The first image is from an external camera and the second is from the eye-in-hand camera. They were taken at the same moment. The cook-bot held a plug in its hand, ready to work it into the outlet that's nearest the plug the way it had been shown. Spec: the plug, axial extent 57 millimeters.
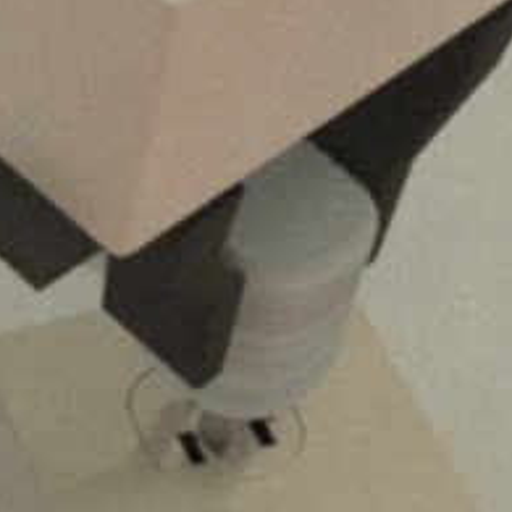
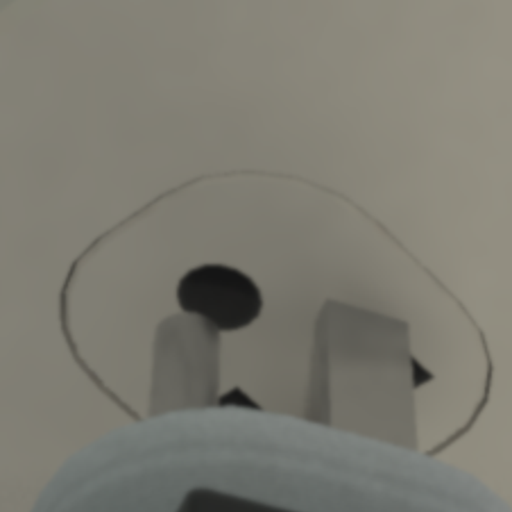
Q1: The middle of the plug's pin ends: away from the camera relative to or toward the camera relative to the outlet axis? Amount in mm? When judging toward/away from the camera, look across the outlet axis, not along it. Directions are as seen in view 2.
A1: Toward, 1 mm

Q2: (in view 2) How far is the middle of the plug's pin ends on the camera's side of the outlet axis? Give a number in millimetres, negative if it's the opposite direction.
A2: 1

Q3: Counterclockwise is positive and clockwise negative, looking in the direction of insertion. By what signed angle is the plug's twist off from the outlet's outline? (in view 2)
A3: +25°

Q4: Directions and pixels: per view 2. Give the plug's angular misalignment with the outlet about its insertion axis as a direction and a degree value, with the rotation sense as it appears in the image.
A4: anticlockwise 25 deg

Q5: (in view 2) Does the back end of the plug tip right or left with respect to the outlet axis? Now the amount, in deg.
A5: Right, 9 degrees

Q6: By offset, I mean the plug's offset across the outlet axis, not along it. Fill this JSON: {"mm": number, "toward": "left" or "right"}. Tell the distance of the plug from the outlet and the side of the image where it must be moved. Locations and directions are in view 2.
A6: {"mm": 1, "toward": "right"}

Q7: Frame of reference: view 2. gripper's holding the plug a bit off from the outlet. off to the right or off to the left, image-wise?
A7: to the left

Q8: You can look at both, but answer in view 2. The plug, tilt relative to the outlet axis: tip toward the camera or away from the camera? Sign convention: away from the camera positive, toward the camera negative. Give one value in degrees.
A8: -2

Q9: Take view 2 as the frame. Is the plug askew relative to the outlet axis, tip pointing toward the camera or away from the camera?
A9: Toward

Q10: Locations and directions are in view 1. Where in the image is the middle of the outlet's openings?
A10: (215, 417)

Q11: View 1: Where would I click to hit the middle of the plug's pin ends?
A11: (214, 408)

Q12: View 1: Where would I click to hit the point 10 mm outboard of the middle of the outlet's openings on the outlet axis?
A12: (218, 378)

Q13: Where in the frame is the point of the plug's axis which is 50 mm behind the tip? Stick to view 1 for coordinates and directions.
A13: (266, 223)

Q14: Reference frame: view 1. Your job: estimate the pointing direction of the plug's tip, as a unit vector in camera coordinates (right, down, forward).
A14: [-0.21, 0.63, 0.75]

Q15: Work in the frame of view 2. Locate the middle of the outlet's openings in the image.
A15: (273, 347)

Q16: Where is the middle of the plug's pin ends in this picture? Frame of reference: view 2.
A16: (263, 352)

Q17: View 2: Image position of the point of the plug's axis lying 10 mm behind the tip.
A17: (262, 458)

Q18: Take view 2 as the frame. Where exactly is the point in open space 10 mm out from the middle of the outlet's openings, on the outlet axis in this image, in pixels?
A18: (253, 445)

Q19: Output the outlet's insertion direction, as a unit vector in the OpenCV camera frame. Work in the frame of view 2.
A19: [0.14, -0.58, 0.80]

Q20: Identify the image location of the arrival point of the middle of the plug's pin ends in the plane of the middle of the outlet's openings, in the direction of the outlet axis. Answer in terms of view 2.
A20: (266, 340)

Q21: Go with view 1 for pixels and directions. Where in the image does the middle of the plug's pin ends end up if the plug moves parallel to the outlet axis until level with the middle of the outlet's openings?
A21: (214, 414)

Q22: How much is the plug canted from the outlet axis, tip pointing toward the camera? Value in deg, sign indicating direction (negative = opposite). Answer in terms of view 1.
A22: -5

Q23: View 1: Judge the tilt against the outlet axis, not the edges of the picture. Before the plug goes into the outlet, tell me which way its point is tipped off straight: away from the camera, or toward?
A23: Away
